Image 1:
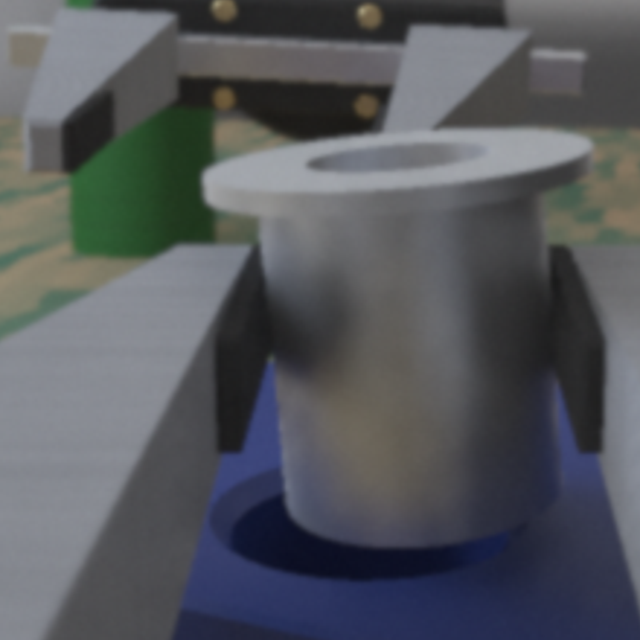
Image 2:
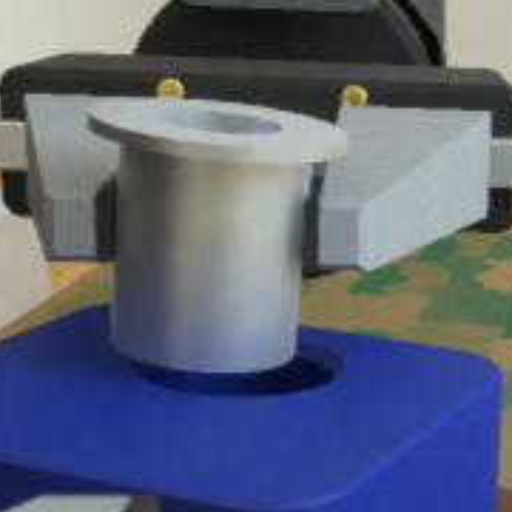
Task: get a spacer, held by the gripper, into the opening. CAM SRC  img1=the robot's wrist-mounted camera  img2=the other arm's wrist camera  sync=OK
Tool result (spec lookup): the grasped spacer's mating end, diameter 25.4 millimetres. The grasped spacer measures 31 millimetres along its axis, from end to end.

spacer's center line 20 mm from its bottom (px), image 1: (407,278)
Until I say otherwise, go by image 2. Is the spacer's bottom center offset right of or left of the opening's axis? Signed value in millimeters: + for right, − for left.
-5.0
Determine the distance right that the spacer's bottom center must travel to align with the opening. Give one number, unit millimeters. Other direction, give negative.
+5.0
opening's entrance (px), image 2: (239,363)
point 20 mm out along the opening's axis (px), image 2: (239,222)
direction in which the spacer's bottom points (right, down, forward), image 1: [0.08, 0.98, 0.16]
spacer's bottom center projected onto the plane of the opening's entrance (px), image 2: (203,361)
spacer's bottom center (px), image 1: (424,488)
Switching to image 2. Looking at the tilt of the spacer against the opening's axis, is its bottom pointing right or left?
left
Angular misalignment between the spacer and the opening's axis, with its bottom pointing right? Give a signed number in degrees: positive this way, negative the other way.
-5
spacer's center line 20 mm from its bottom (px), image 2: (213,203)
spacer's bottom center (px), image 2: (203,344)
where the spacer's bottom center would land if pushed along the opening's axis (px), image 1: (424,513)
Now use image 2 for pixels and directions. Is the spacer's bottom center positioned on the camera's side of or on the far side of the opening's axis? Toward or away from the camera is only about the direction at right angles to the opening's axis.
far side
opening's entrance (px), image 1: (369,510)
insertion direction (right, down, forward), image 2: [-0.05, 0.94, 0.33]
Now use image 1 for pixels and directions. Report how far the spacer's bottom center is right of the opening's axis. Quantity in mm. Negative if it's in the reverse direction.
+5.1
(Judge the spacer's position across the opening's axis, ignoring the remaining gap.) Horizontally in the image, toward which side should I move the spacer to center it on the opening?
The left.
